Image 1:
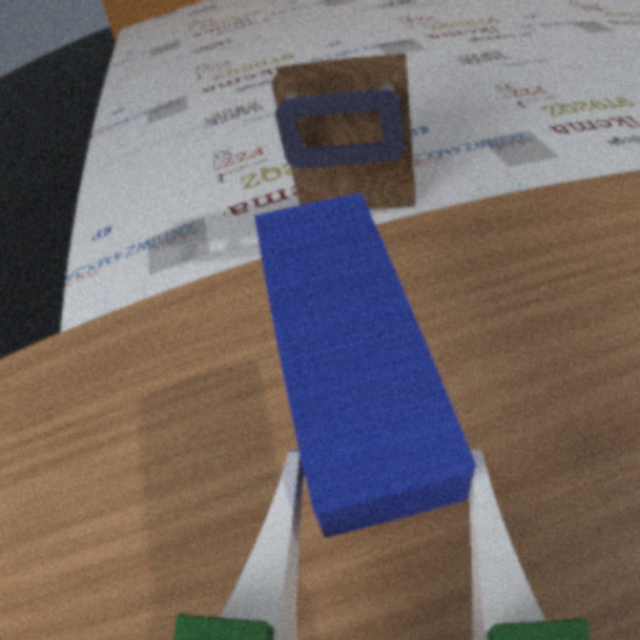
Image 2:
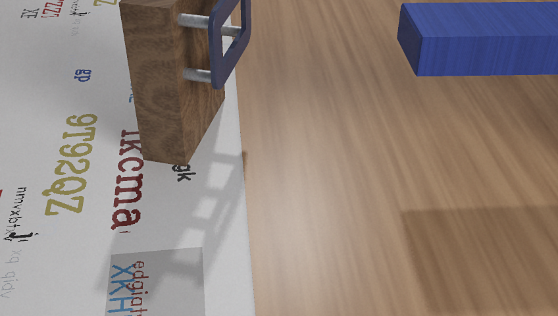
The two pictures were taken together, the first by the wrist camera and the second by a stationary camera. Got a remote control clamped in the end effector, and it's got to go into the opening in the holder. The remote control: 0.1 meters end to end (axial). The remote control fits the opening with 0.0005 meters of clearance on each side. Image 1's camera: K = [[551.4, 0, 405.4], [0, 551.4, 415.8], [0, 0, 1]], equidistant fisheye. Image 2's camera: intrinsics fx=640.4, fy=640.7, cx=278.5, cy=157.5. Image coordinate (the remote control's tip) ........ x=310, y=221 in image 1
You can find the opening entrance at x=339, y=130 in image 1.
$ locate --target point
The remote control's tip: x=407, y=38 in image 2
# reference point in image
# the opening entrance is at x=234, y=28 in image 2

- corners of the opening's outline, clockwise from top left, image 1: x=295, y=118, x=379, y=110, x=382, y=144, x=302, y=151
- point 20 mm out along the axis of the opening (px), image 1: x=334, y=154
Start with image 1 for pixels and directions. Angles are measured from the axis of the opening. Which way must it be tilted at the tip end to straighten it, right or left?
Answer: right
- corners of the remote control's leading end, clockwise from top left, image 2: x=400, y=5, x=419, y=38, x=414, y=73, x=396, y=38
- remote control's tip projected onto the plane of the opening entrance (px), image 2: x=232, y=18
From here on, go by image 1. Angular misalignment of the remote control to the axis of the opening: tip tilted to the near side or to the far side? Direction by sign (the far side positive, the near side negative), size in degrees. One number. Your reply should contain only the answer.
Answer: 4.8
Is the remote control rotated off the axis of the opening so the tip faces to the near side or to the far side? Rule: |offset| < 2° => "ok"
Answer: far side
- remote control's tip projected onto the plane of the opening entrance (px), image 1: x=332, y=120
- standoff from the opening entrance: 71.4 mm
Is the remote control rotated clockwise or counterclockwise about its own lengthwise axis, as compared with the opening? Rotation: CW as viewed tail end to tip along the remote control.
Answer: clockwise
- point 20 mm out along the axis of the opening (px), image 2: x=280, y=33
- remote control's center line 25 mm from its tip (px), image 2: x=470, y=37
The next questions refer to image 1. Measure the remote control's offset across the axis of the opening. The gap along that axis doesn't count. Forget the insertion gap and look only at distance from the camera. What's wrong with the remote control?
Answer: Too close to the camera.
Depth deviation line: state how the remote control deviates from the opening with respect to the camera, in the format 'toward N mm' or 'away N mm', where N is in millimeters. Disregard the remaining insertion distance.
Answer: toward 4.7 mm
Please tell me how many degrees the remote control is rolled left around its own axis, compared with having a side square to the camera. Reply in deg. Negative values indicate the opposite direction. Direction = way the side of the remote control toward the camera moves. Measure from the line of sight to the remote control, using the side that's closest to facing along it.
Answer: -6.0
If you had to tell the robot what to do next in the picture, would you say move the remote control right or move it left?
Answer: I'd say move it right.
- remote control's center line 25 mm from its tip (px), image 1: x=325, y=271
